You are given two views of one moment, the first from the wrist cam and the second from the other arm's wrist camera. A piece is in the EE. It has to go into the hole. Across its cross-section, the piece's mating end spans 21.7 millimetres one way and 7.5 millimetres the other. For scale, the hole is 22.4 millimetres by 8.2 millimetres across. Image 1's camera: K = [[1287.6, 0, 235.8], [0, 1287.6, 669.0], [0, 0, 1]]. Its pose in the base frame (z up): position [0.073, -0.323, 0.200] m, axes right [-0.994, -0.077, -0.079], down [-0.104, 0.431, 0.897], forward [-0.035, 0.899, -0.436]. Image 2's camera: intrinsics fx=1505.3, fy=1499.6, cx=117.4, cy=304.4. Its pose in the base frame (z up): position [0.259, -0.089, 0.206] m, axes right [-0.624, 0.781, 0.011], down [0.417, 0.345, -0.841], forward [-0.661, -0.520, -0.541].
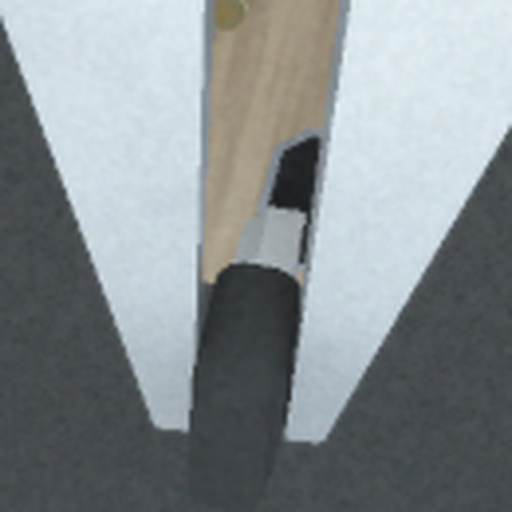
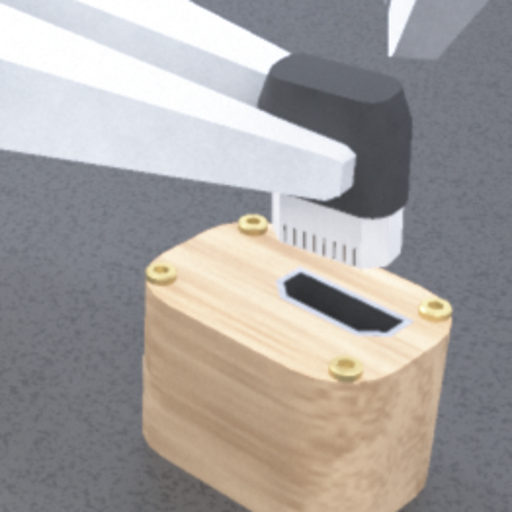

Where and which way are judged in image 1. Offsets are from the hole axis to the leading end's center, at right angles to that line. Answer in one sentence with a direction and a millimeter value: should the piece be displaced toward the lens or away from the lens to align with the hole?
It should be displaced 0.6 mm away from the lens.

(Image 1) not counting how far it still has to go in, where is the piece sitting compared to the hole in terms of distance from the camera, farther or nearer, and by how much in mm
nearer, 0.6 mm

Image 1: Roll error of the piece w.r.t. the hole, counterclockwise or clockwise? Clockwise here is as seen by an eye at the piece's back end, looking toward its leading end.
counterclockwise

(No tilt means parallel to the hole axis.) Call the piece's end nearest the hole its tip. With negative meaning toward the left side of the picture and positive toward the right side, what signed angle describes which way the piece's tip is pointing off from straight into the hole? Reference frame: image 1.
+5.8°

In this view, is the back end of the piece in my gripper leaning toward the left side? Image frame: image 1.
Yes
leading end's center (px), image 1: (269, 270)
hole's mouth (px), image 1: (299, 201)
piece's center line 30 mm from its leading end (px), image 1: (227, 452)
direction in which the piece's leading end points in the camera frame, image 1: [0.18, -0.87, 0.45]
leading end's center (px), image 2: (331, 245)
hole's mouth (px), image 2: (336, 304)
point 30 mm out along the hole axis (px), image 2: (353, 148)
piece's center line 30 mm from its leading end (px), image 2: (334, 84)
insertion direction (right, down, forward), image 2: [-0.01, 0.84, 0.54]
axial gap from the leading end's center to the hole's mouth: 13.2 mm
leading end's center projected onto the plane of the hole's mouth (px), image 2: (324, 312)
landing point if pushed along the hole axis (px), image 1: (275, 195)

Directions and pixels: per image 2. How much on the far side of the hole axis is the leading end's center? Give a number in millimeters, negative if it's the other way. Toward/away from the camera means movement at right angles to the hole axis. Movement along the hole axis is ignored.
-2.7

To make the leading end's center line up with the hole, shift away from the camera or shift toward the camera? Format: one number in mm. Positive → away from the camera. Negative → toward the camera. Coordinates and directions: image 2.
+2.7
